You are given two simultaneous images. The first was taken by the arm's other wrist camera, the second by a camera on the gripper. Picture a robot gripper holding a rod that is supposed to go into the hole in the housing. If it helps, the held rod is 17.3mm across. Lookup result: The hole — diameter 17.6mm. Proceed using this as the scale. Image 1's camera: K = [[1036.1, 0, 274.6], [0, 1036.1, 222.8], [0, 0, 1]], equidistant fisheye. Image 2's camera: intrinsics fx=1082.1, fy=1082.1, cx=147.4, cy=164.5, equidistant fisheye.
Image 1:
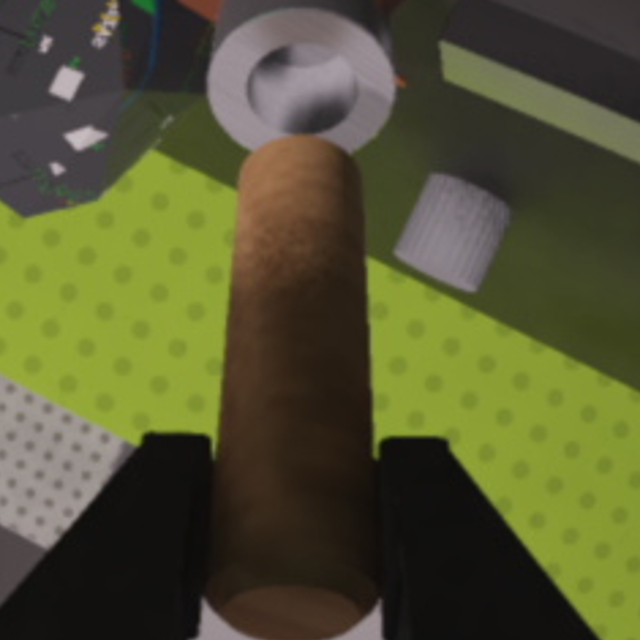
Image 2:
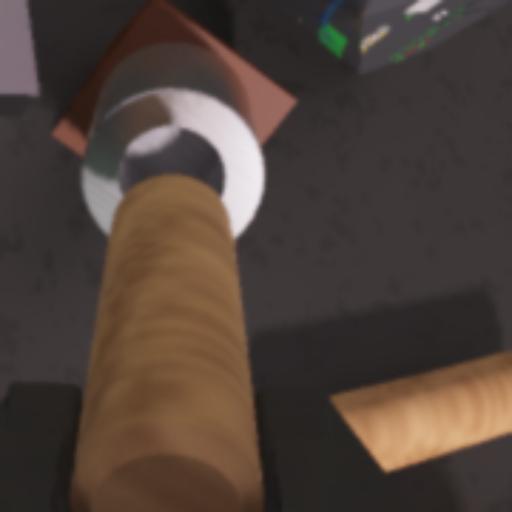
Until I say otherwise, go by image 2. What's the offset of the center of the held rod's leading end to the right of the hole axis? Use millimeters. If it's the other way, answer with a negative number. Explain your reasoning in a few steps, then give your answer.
Leading end at (171, 227), hole at (172, 178)
Gap along the axis ≈ 20.9 mm
Pushed straight in, it lands at (172, 178)
Its miss has a component of 0.0 px to the left
Scale that way ≈ 6.18 px/mm
Offset = 0.0 / 6.18 = 0.0 mm
Answer: 0.0
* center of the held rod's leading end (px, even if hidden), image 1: (300, 175)
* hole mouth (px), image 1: (302, 91)
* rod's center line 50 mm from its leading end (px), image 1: (294, 472)
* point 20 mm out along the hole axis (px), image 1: (300, 171)
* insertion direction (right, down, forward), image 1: [0.03, -0.67, 0.74]
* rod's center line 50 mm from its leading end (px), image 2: (168, 412)
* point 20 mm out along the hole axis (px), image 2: (171, 224)
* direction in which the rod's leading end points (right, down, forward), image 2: [0.03, -0.32, 0.95]
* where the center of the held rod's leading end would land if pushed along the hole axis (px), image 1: (302, 91)

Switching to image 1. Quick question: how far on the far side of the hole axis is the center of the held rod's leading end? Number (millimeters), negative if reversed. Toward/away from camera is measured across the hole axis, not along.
0.0
